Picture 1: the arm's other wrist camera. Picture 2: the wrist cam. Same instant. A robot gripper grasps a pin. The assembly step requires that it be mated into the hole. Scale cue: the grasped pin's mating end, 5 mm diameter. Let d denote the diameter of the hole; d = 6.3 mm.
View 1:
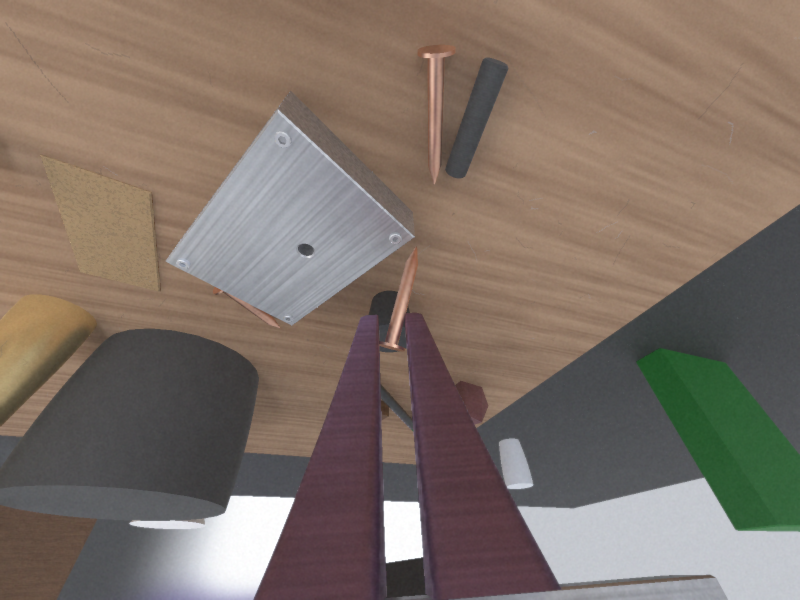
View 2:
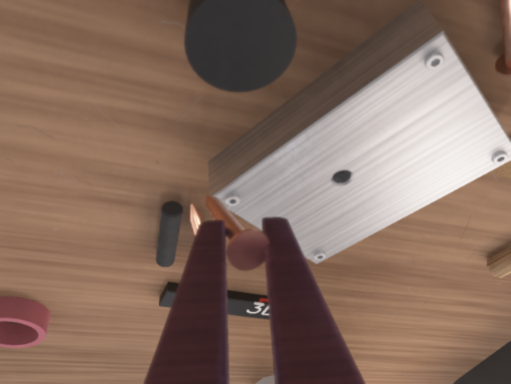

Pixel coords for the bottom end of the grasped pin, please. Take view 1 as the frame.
(416, 246)
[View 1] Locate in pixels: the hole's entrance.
(305, 250)
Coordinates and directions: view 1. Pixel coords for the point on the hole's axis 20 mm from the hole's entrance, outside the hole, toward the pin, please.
(296, 286)
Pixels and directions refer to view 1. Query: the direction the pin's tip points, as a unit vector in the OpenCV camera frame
[0.24, -0.94, 0.24]
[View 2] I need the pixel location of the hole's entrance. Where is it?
(342, 178)
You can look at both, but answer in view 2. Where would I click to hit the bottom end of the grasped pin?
(207, 196)
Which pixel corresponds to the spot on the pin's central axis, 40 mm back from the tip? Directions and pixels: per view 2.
(247, 248)
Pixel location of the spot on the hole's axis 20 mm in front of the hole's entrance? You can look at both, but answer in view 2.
(357, 225)
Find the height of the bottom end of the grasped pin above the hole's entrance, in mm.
1.6 mm
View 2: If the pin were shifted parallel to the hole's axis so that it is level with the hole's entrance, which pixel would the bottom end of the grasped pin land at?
(207, 192)
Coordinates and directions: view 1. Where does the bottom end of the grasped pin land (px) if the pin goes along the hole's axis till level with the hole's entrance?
(416, 244)
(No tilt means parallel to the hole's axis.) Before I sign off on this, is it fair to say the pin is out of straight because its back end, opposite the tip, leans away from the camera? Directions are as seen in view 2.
No
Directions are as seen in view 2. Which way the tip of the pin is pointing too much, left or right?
It points too much to the left.
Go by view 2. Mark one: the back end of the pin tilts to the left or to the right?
right
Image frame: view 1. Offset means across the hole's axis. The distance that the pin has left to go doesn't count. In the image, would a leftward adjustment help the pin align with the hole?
Yes
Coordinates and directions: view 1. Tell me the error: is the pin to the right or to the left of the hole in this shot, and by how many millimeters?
To the right, 43.8 millimeters
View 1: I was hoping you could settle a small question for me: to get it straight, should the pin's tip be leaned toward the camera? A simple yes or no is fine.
No
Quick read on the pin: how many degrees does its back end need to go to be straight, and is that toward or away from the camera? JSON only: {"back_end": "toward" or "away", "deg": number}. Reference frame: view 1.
{"back_end": "toward", "deg": 29}
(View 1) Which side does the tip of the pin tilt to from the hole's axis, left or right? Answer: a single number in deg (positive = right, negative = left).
+11
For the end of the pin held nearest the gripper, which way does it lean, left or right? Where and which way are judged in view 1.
left
